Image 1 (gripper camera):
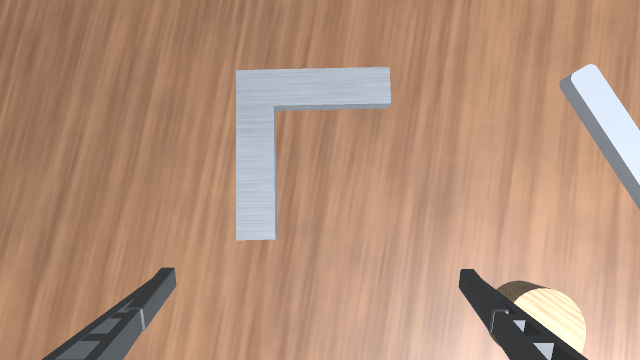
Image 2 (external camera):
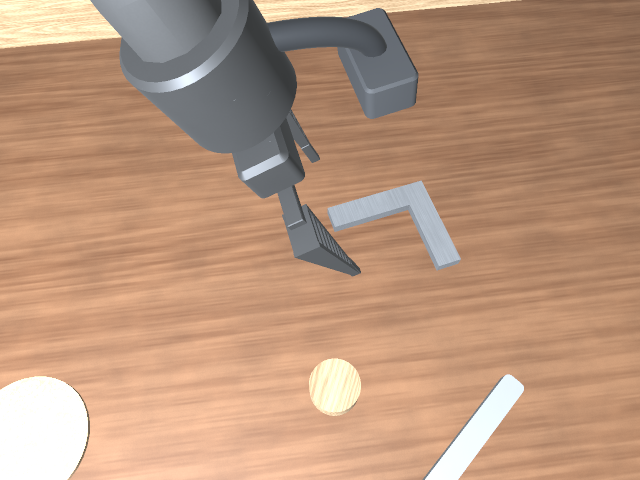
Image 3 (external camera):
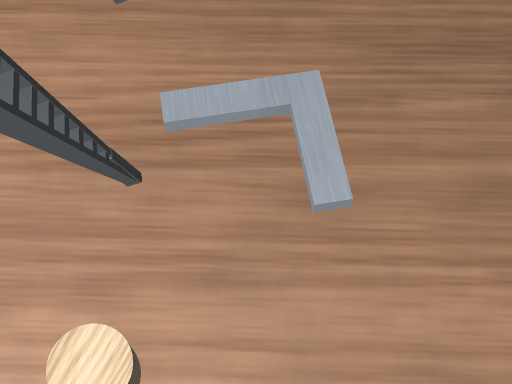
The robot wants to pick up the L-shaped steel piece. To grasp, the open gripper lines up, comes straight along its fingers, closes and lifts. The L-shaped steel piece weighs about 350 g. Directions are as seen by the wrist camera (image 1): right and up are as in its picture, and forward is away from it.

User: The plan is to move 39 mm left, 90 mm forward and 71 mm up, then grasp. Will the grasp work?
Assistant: Yes.

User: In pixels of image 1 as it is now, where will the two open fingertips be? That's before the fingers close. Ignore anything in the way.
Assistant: (169, 125) and (341, 126)

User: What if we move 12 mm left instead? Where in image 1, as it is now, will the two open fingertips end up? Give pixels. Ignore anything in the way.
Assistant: (143, 276) and (426, 277)

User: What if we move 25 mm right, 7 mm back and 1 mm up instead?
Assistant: (237, 278) and (535, 279)

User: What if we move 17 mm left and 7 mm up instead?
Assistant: (131, 256) and (414, 258)

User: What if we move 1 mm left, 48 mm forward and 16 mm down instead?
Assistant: (211, 283) and (421, 284)
